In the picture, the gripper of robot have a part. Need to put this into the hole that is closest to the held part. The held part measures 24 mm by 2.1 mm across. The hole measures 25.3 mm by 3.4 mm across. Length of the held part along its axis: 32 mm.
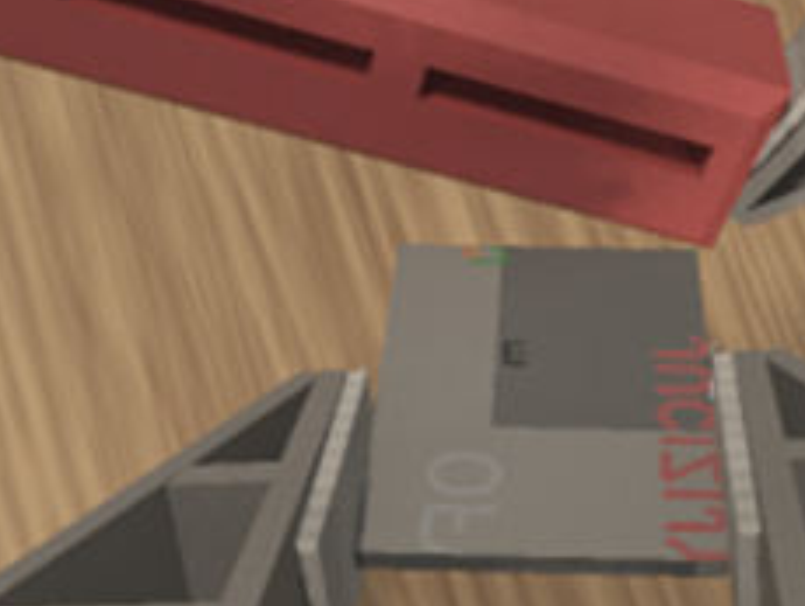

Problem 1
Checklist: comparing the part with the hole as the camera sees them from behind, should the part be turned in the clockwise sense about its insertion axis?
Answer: Yes
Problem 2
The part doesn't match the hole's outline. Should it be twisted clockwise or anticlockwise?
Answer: clockwise
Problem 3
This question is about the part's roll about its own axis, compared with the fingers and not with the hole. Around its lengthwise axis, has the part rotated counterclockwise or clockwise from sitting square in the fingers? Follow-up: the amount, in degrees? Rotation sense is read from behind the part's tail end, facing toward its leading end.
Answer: 5 degrees clockwise
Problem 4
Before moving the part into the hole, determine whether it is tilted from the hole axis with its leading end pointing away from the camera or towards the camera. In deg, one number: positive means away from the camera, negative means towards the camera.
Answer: 0
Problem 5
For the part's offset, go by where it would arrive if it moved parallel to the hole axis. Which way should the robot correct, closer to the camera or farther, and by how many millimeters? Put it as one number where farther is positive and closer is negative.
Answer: -6 mm
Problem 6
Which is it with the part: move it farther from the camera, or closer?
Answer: Move it closer to the camera, 6 mm.
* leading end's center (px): [547, 255]
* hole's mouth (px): [567, 123]
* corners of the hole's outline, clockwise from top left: [426, 65], [715, 147], [700, 178], [415, 99]
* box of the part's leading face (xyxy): [398, 242, 697, 268]
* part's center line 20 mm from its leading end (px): [543, 431]
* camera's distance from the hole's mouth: 12.5 cm
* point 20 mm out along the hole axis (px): [566, 274]
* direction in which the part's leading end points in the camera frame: [0.03, -0.64, 0.77]
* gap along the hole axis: 11 mm
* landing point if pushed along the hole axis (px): [549, 178]
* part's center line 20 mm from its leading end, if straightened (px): [543, 431]
